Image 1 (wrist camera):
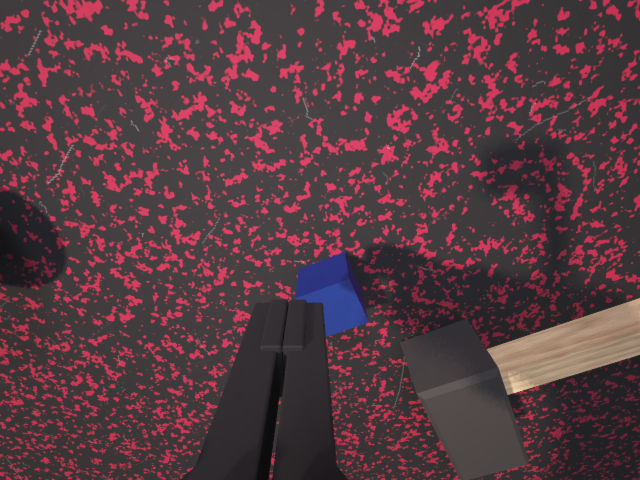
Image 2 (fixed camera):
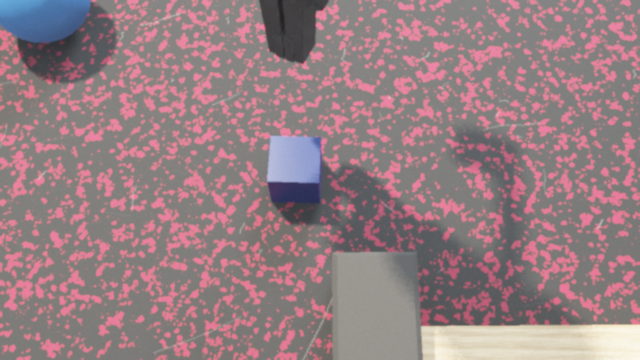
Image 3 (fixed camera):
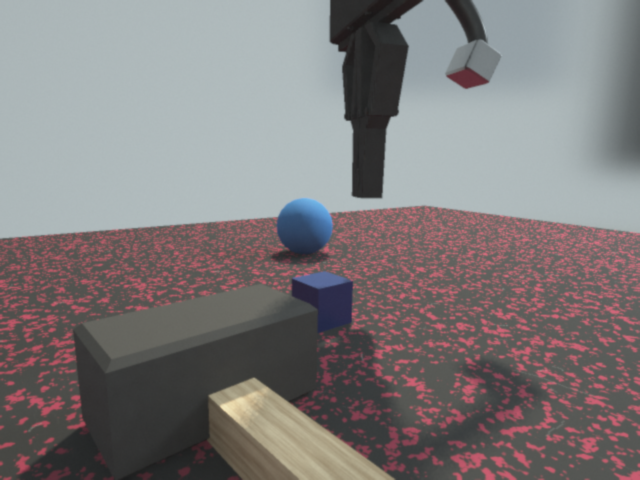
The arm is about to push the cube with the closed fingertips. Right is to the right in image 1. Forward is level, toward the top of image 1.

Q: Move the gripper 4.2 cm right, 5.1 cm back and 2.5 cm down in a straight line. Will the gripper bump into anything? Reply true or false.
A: false
